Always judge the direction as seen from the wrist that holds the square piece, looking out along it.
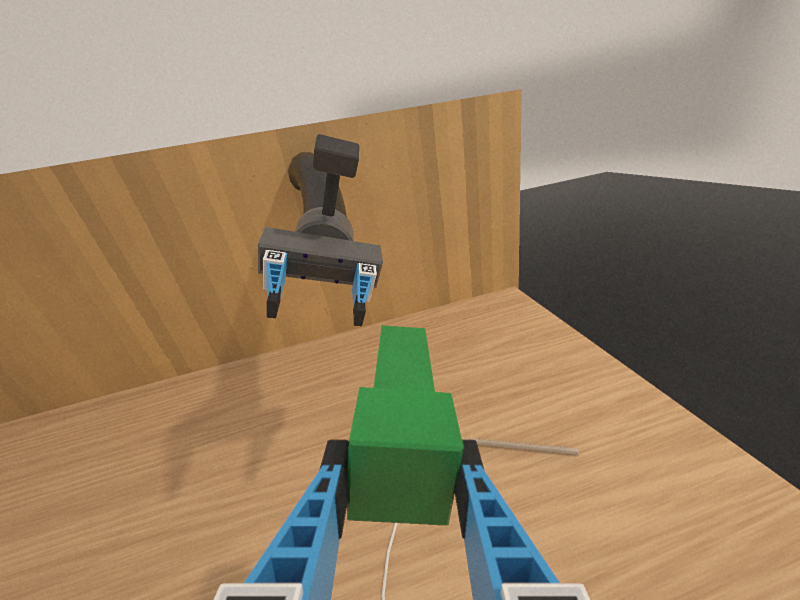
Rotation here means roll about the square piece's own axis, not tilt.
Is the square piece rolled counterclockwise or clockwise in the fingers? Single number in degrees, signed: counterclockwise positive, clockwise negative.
-4.5
